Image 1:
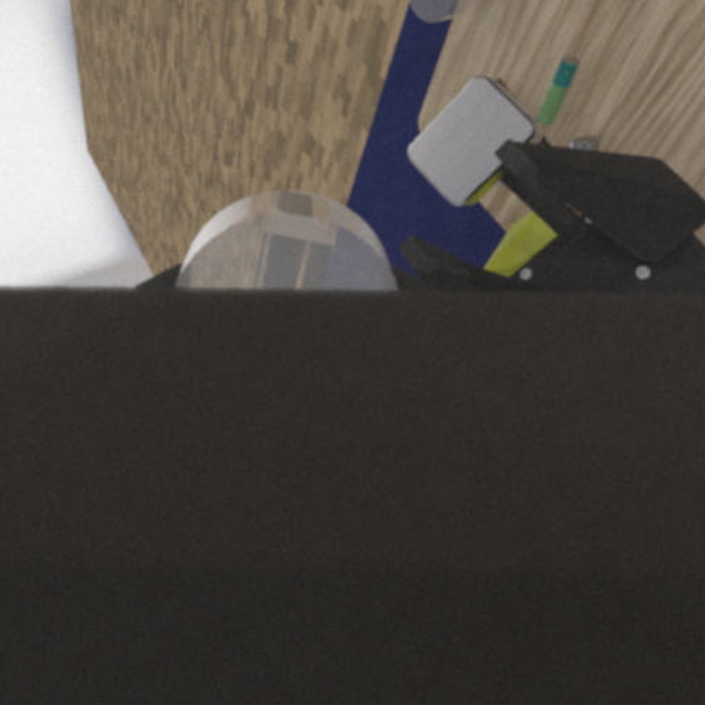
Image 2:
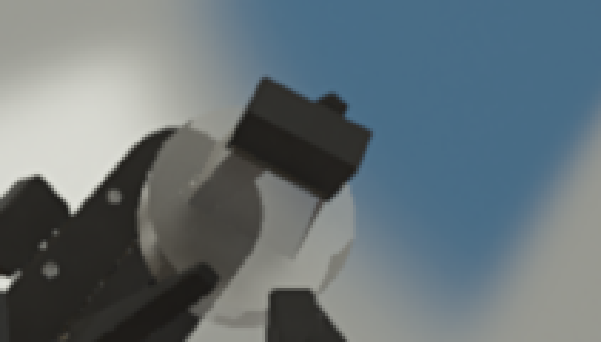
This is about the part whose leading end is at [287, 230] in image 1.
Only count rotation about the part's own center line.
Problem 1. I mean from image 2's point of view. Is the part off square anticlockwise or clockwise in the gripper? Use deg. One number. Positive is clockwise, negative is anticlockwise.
-11
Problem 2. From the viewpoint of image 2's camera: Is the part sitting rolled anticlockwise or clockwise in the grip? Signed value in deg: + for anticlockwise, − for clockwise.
11
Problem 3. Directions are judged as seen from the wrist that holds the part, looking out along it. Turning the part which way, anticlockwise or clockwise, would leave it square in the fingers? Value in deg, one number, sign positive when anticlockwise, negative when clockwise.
11
